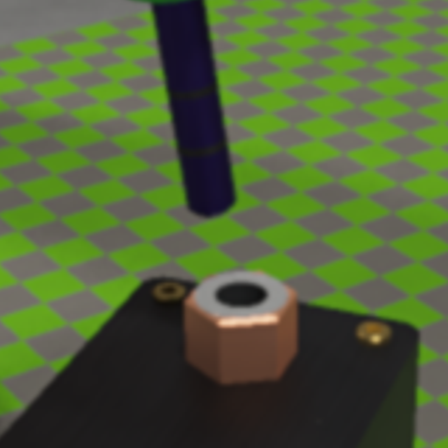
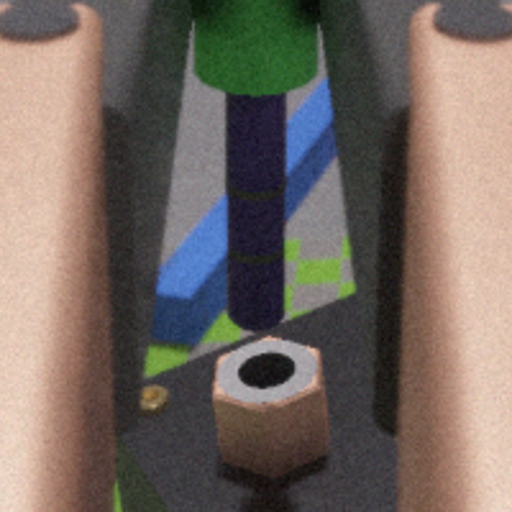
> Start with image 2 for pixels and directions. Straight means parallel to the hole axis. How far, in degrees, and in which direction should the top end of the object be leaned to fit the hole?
6.8° to the left
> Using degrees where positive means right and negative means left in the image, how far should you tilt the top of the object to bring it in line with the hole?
-6.8°
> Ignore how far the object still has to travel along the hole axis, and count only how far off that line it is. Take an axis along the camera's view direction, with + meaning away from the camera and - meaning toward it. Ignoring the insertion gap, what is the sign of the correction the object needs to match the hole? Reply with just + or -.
+
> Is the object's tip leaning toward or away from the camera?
It's leaning away from the camera.
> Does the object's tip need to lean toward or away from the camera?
It needs to lean toward the camera.
